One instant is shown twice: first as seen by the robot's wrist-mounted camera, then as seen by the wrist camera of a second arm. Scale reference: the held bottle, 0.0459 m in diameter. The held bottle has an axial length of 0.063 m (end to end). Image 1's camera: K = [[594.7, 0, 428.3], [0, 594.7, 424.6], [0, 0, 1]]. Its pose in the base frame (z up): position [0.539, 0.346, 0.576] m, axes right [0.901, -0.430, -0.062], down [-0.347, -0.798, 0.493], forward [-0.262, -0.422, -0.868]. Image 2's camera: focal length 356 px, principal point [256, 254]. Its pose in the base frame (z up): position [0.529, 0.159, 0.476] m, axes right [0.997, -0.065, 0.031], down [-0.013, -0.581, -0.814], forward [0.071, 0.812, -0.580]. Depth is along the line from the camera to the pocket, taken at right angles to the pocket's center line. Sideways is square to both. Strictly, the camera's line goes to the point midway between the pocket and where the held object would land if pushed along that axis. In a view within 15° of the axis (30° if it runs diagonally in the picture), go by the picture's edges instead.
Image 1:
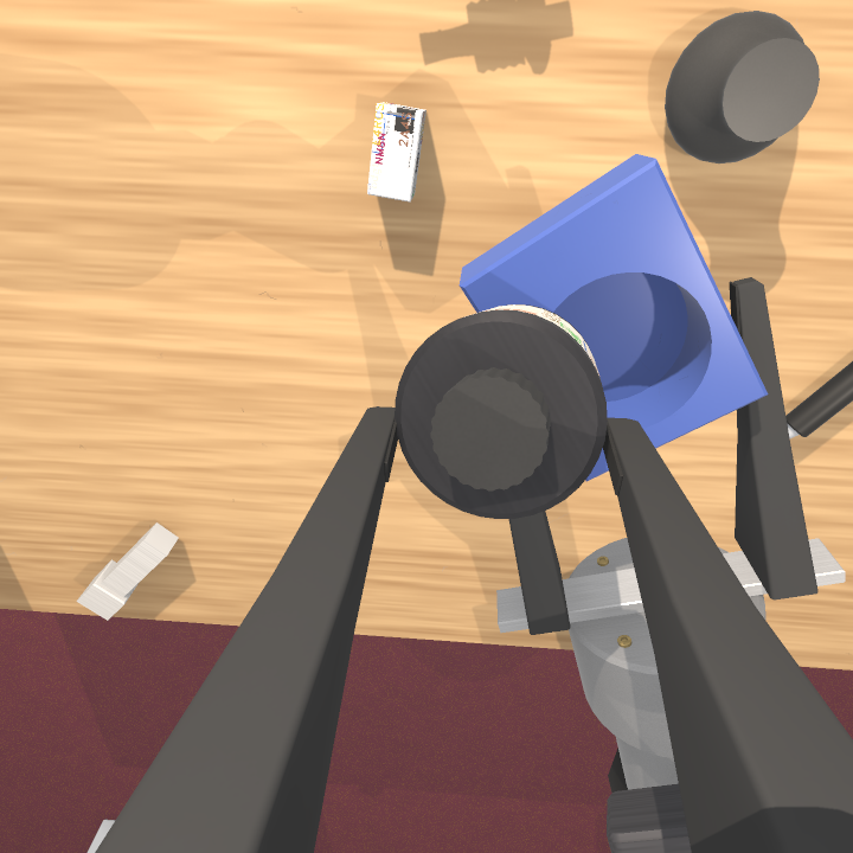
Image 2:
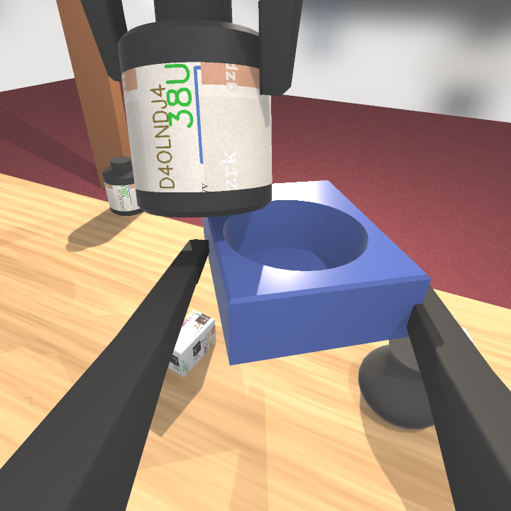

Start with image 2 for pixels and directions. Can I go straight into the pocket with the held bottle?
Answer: No. Swing the held bottle's rear end 3 degrees to the right and 16 degrees nearer to the camera, pivoting on its leading end. Move the held bottle 30.9 mm to the right and 5.1 mm nearer to the camera. Then push it straight in.
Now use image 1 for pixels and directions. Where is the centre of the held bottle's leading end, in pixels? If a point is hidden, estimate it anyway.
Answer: [516, 383]
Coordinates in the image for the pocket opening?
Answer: [621, 357]
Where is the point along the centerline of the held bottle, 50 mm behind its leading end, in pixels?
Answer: [495, 420]
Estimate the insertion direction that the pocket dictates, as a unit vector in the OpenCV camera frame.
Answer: [0.09, -0.46, 0.89]
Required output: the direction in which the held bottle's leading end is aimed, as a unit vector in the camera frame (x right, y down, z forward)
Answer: [0.23, -0.22, 0.95]
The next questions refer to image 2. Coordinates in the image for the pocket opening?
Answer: [294, 229]
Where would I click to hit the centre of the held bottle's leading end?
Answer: [206, 205]
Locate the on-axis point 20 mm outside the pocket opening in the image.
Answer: [300, 174]
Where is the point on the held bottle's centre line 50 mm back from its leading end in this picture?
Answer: [196, 44]
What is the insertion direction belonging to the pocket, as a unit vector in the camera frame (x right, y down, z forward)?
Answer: [-0.02, 0.84, 0.54]
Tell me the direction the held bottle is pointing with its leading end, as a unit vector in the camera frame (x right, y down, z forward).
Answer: [0.02, 0.96, 0.29]
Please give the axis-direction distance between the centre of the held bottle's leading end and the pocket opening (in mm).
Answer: 5.9 mm
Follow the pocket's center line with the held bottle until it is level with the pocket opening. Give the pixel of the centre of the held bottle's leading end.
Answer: [207, 221]
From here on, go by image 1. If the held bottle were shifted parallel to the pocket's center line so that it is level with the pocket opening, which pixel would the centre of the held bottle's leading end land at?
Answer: [515, 376]
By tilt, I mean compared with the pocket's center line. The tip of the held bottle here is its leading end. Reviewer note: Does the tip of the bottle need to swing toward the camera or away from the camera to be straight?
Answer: The tip needs to swing 16° toward the camera.
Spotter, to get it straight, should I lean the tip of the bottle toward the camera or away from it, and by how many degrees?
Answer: Toward the camera, 16°
